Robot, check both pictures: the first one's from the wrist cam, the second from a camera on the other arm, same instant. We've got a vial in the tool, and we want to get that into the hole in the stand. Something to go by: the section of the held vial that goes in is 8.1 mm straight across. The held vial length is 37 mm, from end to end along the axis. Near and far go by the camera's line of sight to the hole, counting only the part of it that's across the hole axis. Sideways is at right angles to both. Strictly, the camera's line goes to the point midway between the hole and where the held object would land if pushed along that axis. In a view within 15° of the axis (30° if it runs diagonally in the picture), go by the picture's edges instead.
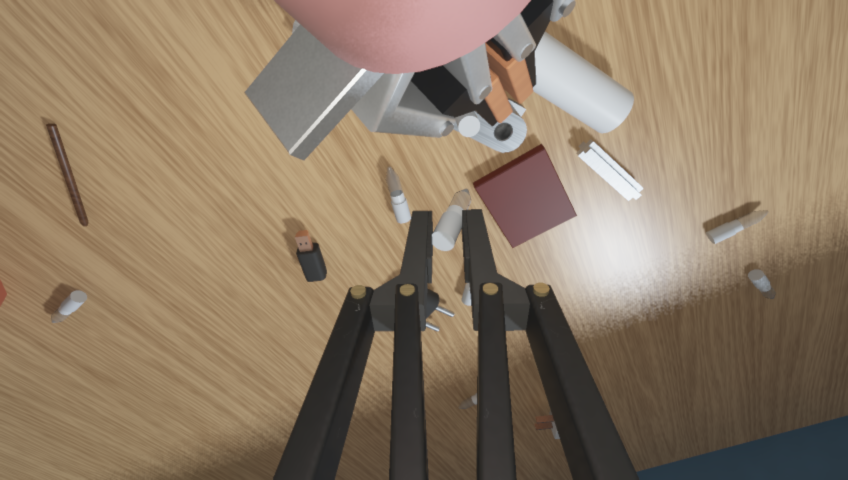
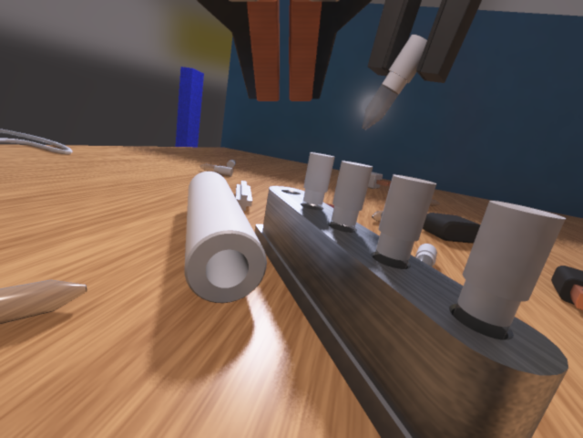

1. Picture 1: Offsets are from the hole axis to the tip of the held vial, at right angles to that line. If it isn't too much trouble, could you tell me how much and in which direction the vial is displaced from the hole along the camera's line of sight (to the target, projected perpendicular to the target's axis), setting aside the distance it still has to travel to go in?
2.2 mm away from the camera
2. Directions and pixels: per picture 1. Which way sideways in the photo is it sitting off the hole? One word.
left
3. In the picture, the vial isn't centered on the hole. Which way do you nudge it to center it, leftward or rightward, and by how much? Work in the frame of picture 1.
Rightward, 26.6 mm
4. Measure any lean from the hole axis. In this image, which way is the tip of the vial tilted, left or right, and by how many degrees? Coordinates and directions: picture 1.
Right, 22 degrees
